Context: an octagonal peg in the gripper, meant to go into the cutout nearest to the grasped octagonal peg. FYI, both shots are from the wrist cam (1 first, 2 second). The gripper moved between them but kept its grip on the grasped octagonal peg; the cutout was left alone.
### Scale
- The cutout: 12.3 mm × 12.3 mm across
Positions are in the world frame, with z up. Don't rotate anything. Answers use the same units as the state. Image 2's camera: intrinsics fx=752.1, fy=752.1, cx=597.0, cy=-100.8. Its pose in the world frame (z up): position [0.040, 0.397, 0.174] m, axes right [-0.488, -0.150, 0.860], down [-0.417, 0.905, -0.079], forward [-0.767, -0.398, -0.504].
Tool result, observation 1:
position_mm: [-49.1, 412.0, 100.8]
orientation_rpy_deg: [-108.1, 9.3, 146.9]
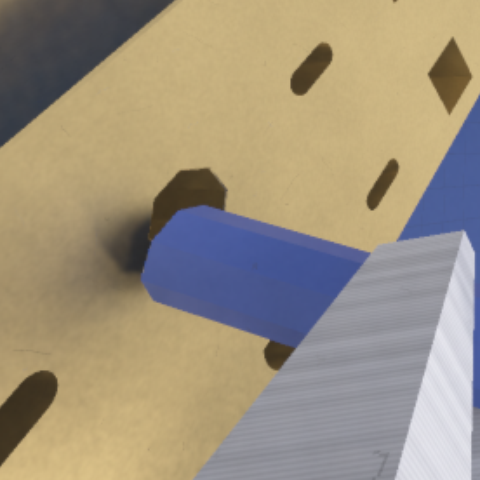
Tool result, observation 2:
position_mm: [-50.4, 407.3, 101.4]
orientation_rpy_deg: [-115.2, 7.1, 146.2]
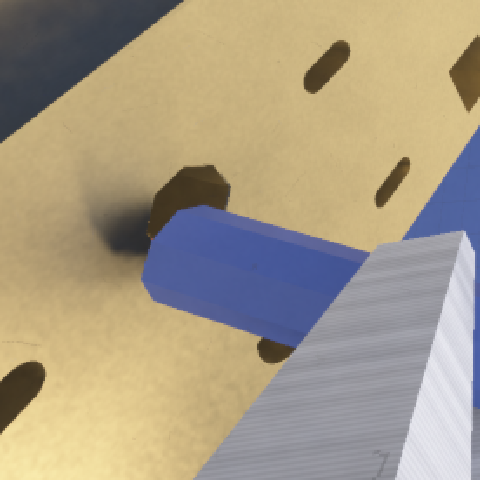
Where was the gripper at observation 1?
[-49.1, 412.0, 100.8]
